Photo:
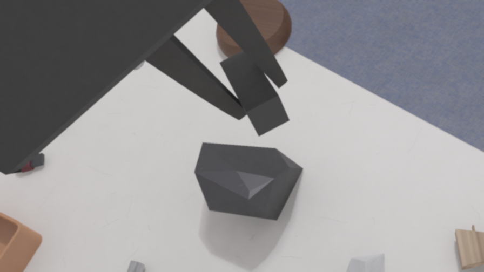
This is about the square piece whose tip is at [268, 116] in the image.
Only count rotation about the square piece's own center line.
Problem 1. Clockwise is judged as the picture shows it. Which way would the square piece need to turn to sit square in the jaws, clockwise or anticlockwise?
Anticlockwise

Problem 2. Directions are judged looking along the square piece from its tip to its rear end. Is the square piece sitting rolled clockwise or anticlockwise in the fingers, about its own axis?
Clockwise

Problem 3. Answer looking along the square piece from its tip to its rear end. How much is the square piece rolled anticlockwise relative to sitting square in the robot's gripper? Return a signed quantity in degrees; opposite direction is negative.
-15
